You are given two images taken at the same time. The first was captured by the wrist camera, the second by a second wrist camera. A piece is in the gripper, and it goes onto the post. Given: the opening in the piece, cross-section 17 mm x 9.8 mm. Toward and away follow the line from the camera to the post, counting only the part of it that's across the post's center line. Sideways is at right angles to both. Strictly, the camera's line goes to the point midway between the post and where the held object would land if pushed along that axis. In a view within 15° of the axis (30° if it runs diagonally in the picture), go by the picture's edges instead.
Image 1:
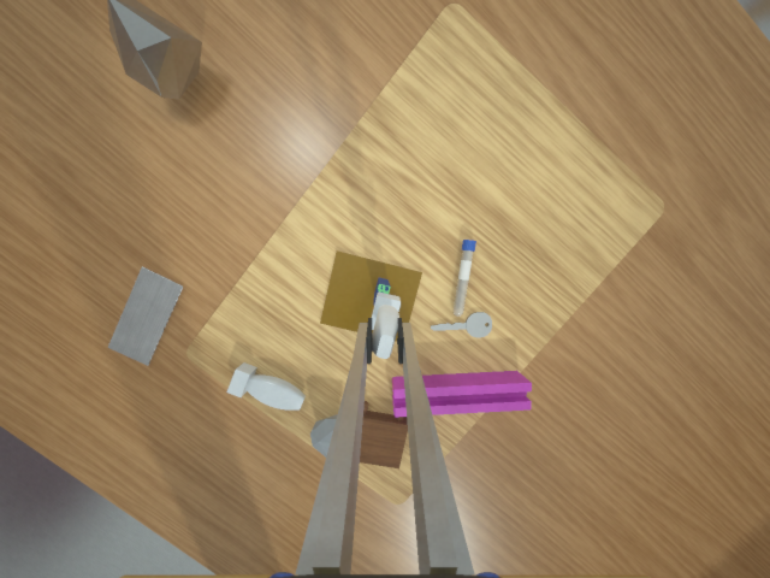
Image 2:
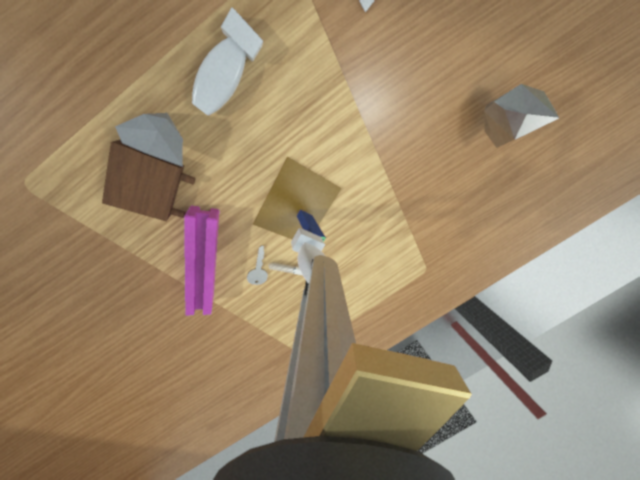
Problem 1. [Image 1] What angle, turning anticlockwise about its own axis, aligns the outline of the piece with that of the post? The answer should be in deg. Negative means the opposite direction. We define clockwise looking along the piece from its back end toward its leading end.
-1

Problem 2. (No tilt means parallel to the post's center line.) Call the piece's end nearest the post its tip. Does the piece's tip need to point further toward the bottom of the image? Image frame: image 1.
Yes

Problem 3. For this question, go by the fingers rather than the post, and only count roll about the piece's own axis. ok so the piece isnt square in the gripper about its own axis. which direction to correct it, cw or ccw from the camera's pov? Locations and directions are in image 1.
ccw

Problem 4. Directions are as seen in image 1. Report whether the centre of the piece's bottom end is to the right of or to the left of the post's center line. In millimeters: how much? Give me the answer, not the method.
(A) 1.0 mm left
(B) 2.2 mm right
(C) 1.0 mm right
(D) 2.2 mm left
B

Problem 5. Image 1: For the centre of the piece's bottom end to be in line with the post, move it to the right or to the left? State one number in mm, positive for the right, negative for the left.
-2.2

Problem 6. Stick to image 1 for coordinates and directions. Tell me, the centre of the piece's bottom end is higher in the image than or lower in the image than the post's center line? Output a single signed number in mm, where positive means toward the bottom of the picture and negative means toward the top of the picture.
9.7

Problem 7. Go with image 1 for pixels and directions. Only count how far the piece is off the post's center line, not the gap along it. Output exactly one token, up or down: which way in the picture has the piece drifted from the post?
down

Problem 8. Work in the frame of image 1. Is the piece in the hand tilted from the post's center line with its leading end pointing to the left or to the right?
right

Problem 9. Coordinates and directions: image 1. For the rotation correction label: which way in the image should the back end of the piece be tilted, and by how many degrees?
Right, 2°

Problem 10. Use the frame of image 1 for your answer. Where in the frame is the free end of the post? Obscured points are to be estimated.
(381, 296)

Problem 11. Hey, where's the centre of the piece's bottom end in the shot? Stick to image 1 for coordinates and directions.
(385, 309)

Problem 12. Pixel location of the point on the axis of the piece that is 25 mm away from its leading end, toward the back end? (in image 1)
(385, 321)

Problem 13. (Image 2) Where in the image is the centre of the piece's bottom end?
(306, 240)

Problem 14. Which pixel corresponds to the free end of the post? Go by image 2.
(316, 238)

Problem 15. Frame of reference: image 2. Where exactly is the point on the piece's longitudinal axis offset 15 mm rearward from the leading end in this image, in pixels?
(309, 248)

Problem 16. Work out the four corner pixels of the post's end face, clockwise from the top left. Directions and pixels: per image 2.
(312, 231), (326, 237), (321, 245), (307, 239)

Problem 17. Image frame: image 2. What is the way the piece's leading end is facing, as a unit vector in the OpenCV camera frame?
[-0.21, -0.47, 0.86]

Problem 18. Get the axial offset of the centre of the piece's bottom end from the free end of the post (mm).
1.2

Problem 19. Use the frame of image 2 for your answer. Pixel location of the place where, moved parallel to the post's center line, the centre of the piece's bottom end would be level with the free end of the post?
(306, 239)

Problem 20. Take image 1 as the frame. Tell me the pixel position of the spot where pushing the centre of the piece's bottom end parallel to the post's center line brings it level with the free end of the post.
(385, 309)
